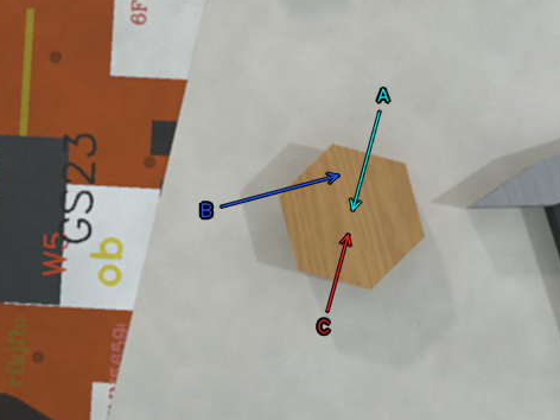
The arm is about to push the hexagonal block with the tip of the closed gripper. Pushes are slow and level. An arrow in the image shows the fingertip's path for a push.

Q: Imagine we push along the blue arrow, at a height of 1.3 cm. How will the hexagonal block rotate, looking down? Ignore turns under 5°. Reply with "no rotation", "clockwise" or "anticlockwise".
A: clockwise
